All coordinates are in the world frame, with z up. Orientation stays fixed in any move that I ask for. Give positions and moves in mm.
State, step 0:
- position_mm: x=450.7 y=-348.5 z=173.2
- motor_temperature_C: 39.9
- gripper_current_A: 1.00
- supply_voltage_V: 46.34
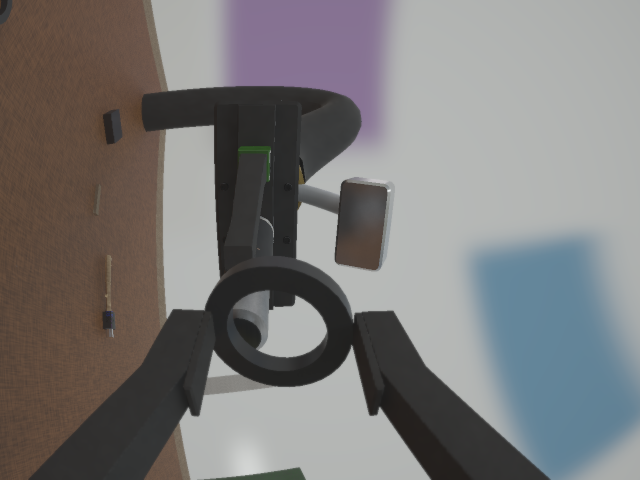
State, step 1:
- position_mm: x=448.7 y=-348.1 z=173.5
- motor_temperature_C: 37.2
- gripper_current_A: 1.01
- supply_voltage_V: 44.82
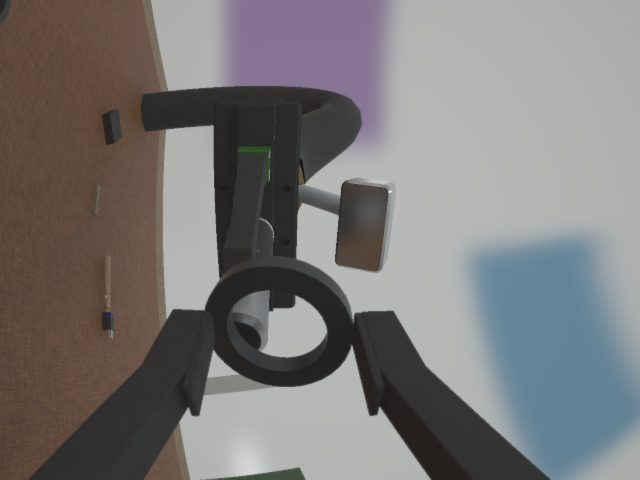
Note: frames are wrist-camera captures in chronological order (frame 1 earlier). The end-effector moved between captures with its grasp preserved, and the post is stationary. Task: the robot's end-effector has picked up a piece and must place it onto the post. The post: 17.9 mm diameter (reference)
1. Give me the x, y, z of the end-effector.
x=448.7 y=-348.1 z=173.5
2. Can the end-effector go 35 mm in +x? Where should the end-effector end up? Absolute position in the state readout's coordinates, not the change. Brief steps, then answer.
Now at x=448.7 y=-348.1 z=173.5
Move by x=35.0 y=0.0 z=0.0
x: 448.7 + 35.0 = 483.7
y: -348.1 + 0.0 = -348.1
z: 173.5 + 0.0 = 173.5
Final answer: x=483.7 y=-348.1 z=173.5
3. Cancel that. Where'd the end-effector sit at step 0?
x=450.7 y=-348.5 z=173.2
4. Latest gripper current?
1.01 A
